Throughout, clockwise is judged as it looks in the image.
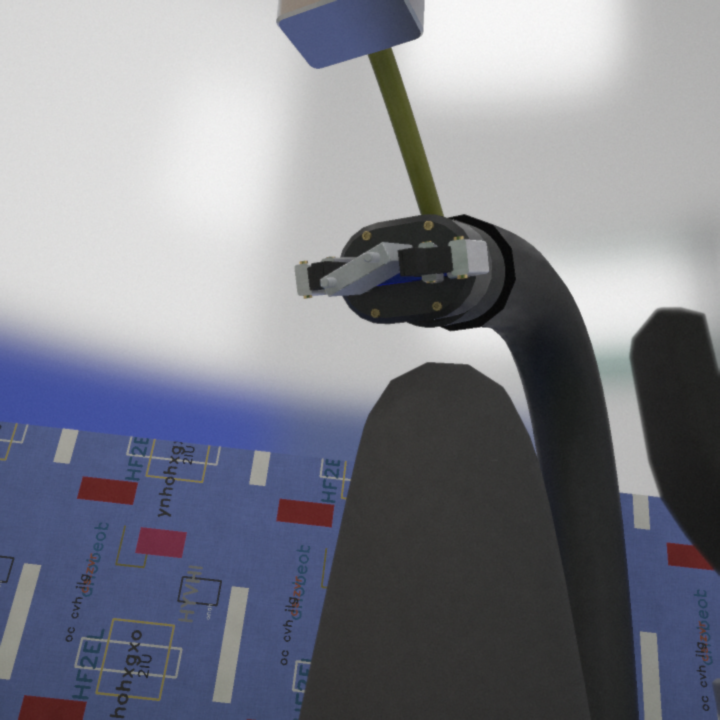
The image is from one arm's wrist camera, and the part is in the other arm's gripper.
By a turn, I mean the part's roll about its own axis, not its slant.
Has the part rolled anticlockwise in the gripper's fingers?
Yes
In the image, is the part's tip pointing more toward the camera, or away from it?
Toward
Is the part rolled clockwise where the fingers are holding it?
No
